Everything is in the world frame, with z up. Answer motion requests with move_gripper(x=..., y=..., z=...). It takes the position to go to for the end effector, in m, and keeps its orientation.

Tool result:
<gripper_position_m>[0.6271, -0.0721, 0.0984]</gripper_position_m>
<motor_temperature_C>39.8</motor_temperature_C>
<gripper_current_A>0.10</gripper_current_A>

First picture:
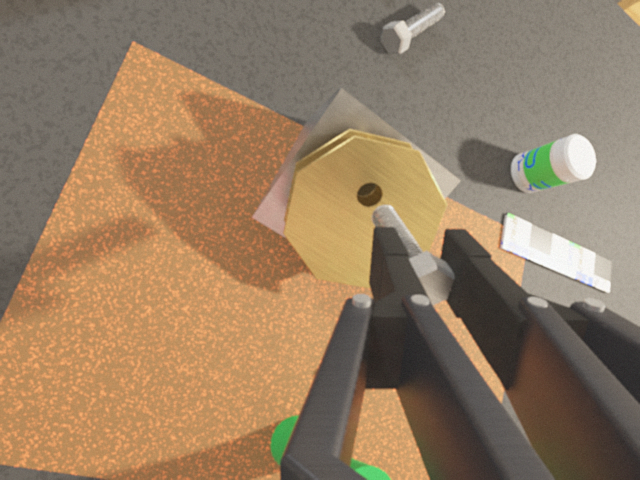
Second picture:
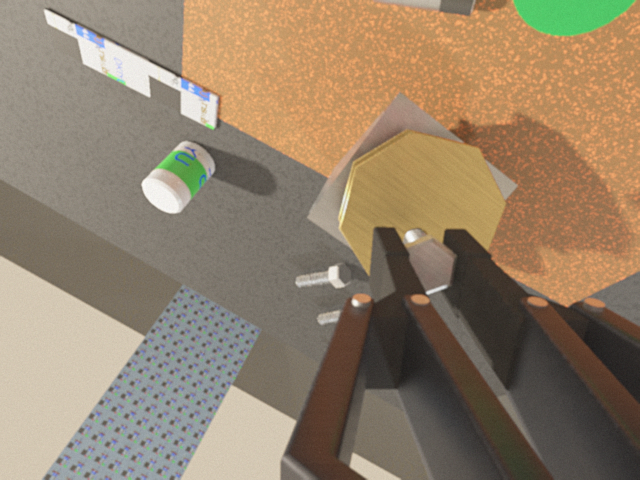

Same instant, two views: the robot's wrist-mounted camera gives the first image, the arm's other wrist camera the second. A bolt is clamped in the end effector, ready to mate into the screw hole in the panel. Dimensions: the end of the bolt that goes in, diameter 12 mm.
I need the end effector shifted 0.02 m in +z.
move_gripper(x=0.6271, y=-0.0721, z=0.1184)
